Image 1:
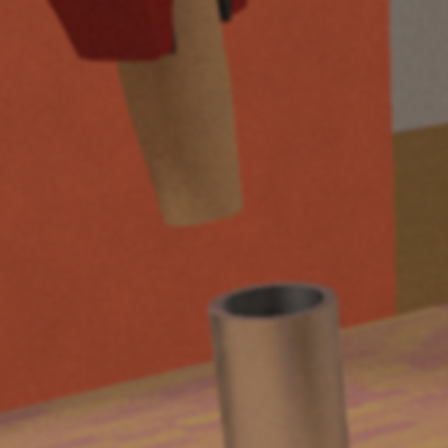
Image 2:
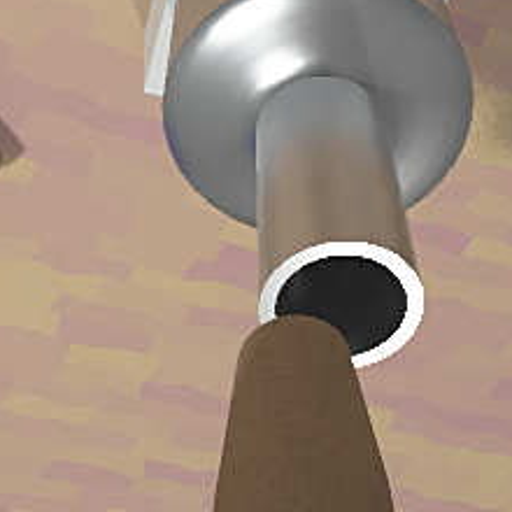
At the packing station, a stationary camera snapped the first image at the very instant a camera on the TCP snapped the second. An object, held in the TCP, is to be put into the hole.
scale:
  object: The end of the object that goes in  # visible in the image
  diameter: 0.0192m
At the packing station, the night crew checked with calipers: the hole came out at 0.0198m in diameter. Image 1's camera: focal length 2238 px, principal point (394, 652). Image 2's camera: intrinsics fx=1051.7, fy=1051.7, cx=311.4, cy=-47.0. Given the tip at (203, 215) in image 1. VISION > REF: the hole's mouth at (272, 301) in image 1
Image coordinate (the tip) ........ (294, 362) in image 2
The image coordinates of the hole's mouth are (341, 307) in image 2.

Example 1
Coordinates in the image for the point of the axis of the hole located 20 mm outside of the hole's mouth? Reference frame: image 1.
(261, 196)

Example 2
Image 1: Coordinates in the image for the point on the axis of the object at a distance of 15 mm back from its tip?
(186, 134)

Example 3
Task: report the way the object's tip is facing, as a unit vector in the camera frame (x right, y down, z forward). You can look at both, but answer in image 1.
[0.17, 0.90, 0.39]

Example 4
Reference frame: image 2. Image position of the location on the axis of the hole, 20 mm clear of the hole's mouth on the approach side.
(354, 417)

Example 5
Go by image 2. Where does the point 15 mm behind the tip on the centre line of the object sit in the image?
(299, 451)

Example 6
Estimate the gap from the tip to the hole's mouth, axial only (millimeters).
18

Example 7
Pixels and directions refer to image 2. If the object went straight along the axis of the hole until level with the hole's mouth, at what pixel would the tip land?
(288, 265)

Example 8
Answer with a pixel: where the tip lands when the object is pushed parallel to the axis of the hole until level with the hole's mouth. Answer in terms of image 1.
(214, 311)

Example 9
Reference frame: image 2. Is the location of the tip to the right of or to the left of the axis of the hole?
left

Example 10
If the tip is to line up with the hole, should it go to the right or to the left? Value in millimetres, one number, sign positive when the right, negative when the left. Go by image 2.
7

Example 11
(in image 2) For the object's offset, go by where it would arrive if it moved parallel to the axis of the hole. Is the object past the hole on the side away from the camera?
No

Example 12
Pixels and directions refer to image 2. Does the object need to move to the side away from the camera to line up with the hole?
Yes

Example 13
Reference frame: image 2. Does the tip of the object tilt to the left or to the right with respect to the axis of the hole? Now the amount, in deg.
0 deg

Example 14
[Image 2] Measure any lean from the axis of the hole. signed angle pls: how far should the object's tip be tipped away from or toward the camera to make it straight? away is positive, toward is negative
-6°

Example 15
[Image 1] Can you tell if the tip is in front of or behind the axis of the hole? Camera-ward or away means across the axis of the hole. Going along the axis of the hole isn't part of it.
in front

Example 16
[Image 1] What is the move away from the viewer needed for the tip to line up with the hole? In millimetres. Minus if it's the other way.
3

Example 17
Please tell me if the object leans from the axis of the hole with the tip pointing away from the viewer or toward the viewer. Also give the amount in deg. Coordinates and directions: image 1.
3 deg toward

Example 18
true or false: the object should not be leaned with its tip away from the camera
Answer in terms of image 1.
false

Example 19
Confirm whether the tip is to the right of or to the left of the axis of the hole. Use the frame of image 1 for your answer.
left
